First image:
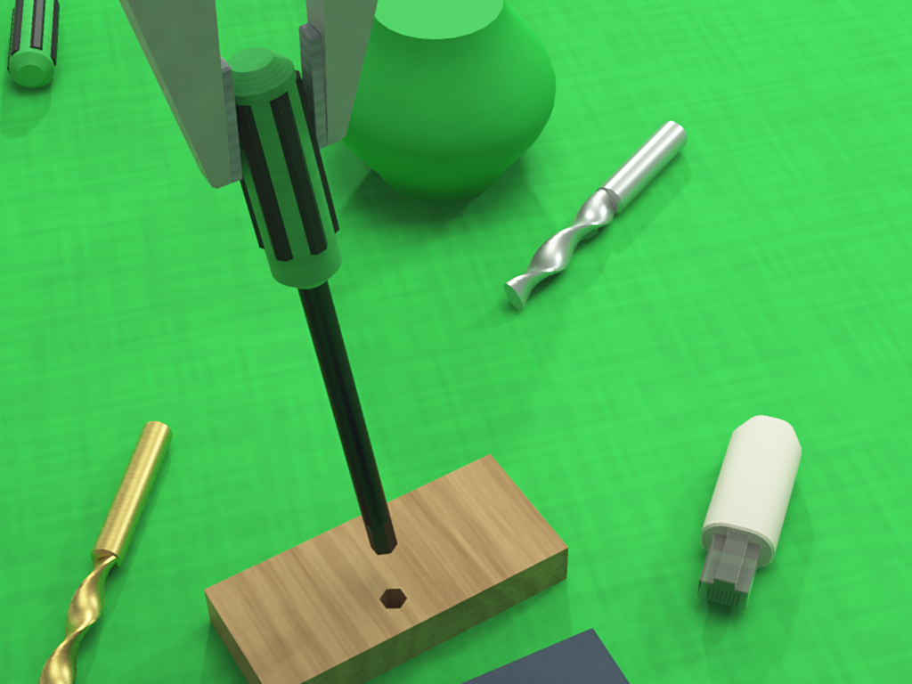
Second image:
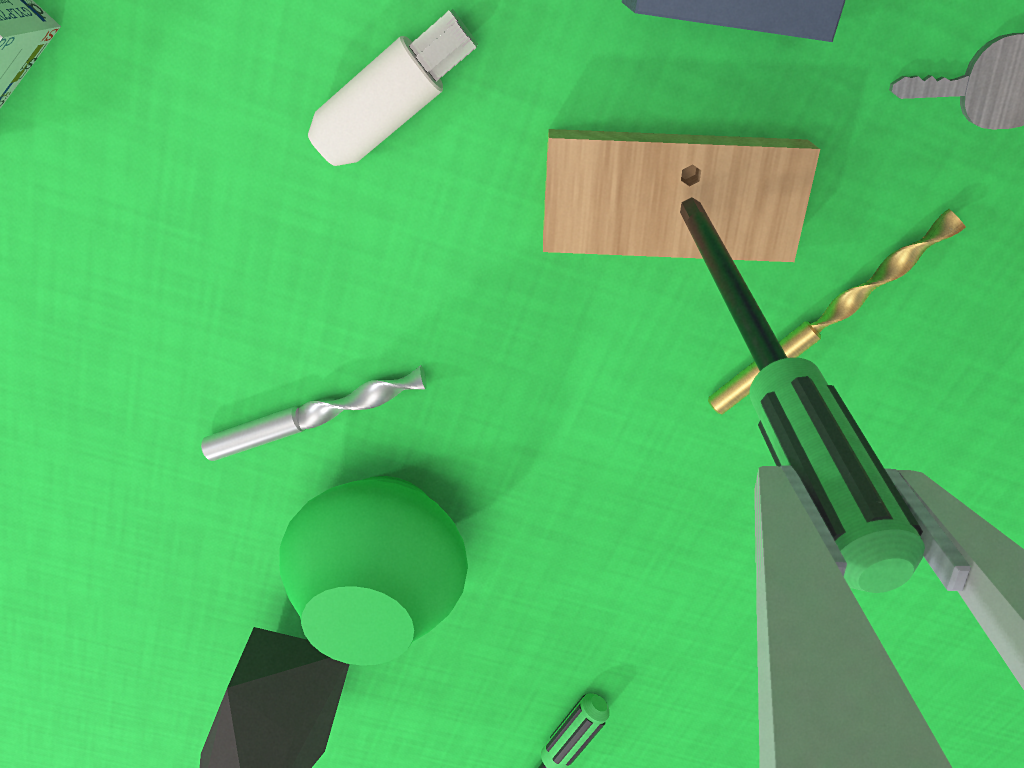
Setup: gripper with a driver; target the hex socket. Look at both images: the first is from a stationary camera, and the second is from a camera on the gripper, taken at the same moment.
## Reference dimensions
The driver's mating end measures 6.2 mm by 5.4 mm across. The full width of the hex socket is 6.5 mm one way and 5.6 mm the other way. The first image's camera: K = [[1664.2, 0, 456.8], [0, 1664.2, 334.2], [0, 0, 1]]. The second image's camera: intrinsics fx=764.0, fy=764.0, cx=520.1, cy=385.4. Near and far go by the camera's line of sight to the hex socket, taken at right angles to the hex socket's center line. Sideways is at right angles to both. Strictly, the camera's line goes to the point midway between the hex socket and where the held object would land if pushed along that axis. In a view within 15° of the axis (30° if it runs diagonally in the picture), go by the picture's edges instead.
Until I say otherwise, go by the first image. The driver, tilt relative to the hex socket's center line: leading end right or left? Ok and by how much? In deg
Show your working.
Leading end at [384, 546]
50 mm back along its center line: [340, 386]
If it were straight, that would be at [373, 395]
The difference has a component of 32.1 px left
At about 4.83 px/mm, that's 32.1 / 4.83 = 6.6 mm
Its back end leans asin(6.6 / 50) = 8° that way, so its leading end points right
=> 8° right
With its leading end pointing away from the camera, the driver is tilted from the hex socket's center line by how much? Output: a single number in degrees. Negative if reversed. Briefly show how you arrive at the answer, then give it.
Leading end at [384, 546]
50 mm back along its center line: [340, 386]
If it were straight, that would be at [373, 395]
The difference has a component of 14.0 px farther from the camera
At about 3.49 px/mm, that's 14.0 / 3.49 = 4.0 mm
Its back end leans asin(4.0 / 50) = 5° that way, so its leading end points closer to the camera
=> -5
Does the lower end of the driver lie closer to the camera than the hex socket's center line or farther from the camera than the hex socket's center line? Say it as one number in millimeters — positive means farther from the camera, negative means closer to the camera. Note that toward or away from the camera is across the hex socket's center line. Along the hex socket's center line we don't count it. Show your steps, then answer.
The first image: leading end at [384, 546], hex socket at [393, 598]
The second image: leading end at [689, 206], hex socket at [691, 175]
Let g be the gap along the axis, d the offset away from the first image's camera, and s the offset to the right in the first image
s ≈ -1.1 mm
In the first image it looks 11.8 mm out along the axis: 0.6 g + 0.8 d = 11.8
In the second image it looks -4.8 mm across the axis (right is positive): -0.91 d - 0.42 s = -4.8
Solving: g = 12.0 mm, d = 5.8 mm
=> +5.8
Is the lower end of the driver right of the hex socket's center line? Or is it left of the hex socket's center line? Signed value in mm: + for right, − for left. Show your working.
Leading end at [384, 546], hex socket at [393, 598]
Gap along the axis ≈ 12.0 mm
Pushed straight in, it lands at [387, 578]
Its miss has a component of 4.8 px left
Scale that way ≈ 4.32 px/mm
Offset = 4.8 / 4.32 = 1.1 mm
=> -1.1
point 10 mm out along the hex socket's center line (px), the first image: [391, 572]
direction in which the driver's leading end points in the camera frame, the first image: [0.16, 0.75, 0.64]
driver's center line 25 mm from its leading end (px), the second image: [711, 248]
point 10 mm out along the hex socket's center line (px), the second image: [697, 185]
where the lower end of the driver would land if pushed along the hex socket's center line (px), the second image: [682, 194]
